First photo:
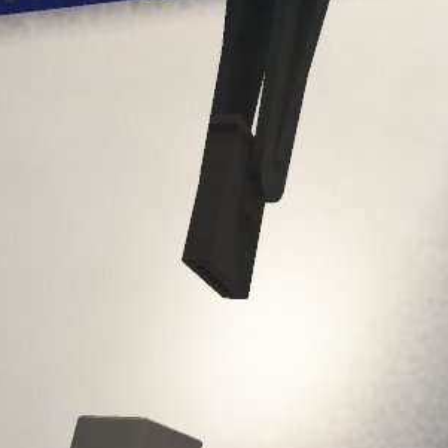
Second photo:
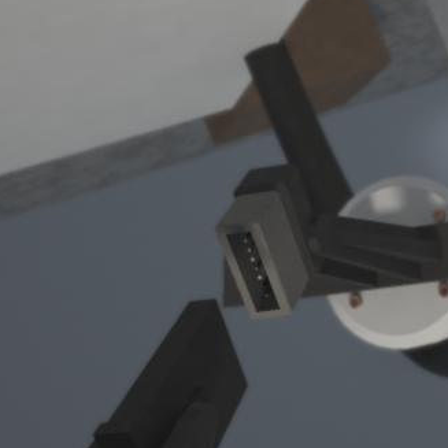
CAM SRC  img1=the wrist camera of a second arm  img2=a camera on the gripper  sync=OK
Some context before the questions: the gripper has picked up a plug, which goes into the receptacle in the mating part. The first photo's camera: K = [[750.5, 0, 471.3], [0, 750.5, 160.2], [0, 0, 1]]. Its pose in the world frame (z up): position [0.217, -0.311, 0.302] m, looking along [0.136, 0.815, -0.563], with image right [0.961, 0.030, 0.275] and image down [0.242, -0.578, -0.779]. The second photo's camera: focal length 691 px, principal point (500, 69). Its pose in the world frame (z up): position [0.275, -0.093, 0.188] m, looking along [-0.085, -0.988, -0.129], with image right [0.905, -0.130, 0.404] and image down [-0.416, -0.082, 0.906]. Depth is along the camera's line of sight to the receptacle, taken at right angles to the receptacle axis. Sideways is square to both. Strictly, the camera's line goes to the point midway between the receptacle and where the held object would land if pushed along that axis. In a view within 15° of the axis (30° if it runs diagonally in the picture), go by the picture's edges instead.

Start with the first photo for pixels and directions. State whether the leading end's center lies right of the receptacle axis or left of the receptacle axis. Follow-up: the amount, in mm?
right, 6 mm
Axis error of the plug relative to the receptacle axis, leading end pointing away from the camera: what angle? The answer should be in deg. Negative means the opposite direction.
0
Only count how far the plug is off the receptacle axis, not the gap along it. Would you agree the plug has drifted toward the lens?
No
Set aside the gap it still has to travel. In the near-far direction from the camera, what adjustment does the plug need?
Move it nearer the camera.
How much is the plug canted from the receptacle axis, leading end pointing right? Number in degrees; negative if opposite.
0
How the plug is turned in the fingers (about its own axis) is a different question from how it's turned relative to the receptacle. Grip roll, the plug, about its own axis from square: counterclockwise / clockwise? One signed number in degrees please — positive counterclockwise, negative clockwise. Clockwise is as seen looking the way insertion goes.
10
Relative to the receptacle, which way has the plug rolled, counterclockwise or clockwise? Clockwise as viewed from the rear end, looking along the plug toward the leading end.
clockwise
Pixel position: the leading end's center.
(216, 282)
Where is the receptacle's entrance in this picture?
(146, 429)
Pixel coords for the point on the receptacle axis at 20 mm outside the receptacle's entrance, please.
(173, 306)
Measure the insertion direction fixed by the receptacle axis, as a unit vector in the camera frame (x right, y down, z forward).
[-0.03, 0.88, -0.46]
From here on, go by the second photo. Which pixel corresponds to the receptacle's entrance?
(253, 272)
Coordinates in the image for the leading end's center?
(220, 343)
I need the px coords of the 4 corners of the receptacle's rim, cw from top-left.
(225, 234), (250, 231), (280, 309), (256, 312)
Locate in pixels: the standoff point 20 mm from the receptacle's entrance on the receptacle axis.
(214, 339)
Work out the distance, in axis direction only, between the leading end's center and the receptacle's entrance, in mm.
26 mm
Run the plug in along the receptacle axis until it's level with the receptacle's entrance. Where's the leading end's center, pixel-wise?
(270, 256)
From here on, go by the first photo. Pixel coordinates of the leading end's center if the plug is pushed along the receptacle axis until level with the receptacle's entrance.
(186, 433)
